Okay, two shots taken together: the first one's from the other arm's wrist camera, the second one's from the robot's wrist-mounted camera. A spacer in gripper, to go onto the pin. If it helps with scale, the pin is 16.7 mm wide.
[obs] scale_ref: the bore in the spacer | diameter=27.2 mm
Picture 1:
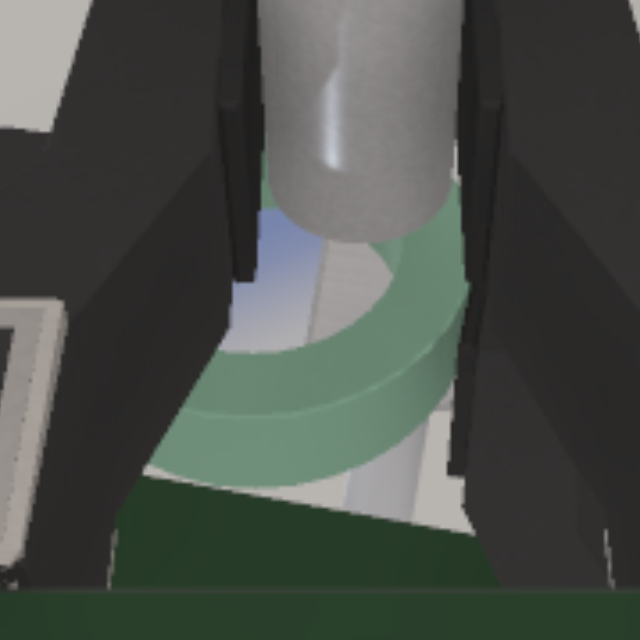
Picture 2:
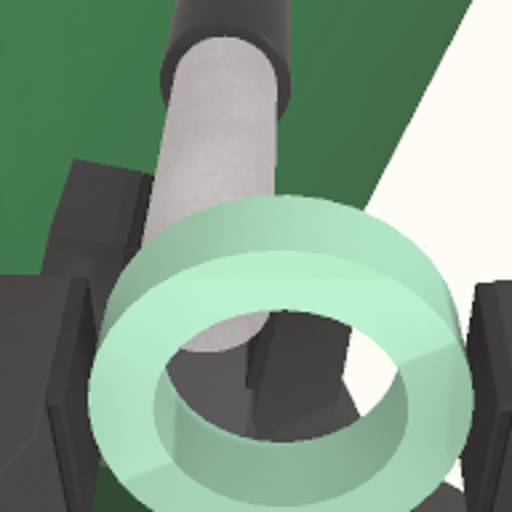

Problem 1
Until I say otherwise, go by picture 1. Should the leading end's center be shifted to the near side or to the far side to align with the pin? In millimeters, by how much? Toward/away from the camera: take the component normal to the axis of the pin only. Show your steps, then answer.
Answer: Leading end at [260, 236], pin at [360, 173]
Gap along the axis ≈ 9.5 mm
Pushed straight on, it lands at [255, 168]
Its miss has a component of 8.9 px to the far side
Scale that way ≈ 8.04 px/mm
Offset = 8.9 / 8.04 = 1.1 mm
Answer: near side, 1.1 mm

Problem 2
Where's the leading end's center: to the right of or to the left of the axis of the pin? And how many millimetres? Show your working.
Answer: Leading end at [260, 236], pin at [360, 173]
Gap along the axis ≈ 9.5 mm
Pushed straight on, it lands at [255, 168]
Its miss has a component of 105.0 px left
Scale that way ≈ 11.04 px/mm
Offset = 105.0 / 11.04 = 9.5 mm
Answer: left, 9.5 mm
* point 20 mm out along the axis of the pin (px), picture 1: [360, 310]
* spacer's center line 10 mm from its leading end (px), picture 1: [264, 302]
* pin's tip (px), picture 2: [203, 296]
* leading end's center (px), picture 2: [281, 352]
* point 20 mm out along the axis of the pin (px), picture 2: [191, 400]
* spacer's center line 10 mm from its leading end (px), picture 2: [281, 408]
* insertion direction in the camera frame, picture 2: [0.00, -0.62, 0.79]
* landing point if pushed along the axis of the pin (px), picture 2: [281, 306]
